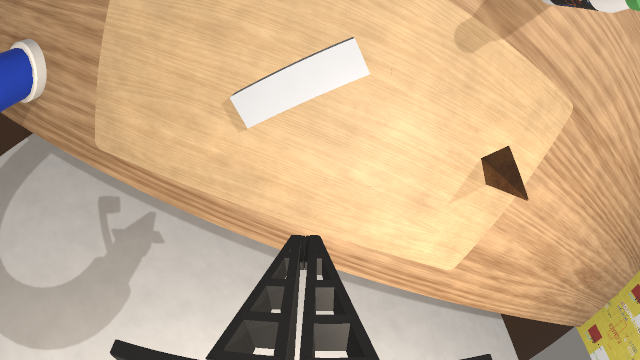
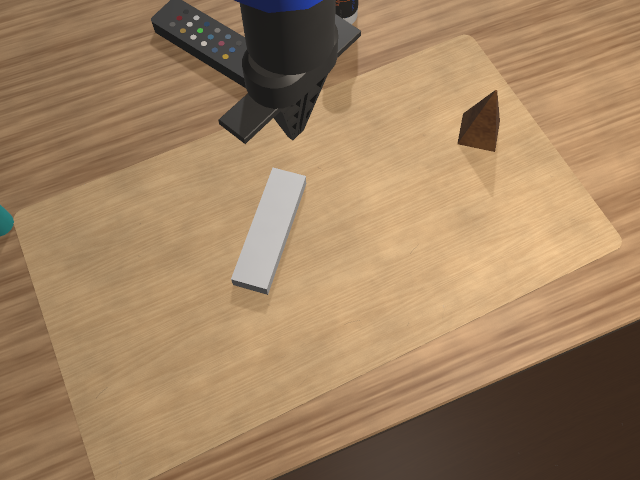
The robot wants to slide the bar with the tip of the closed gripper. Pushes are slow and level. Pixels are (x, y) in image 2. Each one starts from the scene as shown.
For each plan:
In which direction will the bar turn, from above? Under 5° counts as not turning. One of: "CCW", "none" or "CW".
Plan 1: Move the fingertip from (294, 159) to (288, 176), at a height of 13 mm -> none
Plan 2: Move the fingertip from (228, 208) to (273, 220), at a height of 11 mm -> CW
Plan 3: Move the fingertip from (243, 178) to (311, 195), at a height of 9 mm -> CW
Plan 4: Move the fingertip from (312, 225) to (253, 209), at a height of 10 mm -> CCW
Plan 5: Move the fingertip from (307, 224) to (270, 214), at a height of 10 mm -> CCW
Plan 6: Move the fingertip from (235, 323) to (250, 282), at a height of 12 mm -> none
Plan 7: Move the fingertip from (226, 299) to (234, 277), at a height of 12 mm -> none
